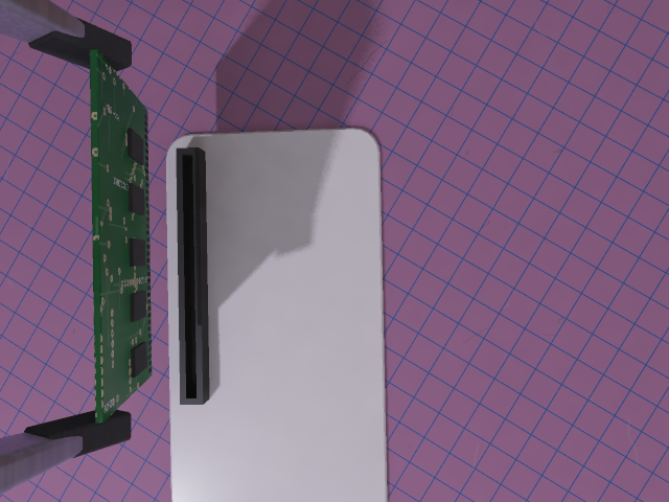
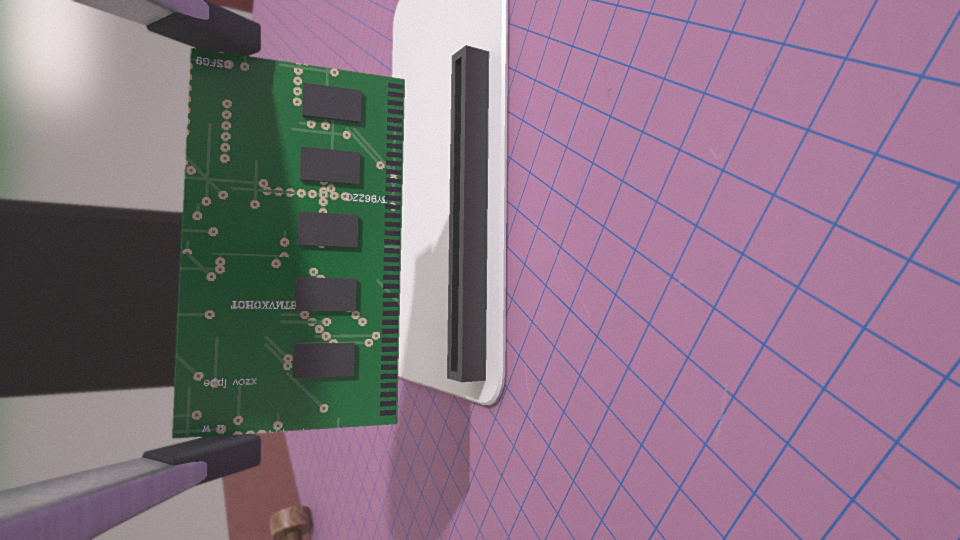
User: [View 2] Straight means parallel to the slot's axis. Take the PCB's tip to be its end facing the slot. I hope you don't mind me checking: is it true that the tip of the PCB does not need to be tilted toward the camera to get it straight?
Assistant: Yes
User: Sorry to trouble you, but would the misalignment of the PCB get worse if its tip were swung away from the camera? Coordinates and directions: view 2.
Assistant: No
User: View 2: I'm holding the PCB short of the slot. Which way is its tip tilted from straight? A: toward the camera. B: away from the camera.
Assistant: A
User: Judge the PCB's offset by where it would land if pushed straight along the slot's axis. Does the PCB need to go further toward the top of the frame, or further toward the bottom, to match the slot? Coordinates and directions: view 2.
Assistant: Further toward the top
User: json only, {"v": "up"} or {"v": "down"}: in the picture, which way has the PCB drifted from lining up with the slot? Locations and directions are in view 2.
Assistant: {"v": "down"}
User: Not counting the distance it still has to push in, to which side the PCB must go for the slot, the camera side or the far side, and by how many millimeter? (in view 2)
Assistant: To the far side, 8 mm.
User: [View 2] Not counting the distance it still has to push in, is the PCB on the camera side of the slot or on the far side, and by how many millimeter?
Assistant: On the camera side, 8 mm.
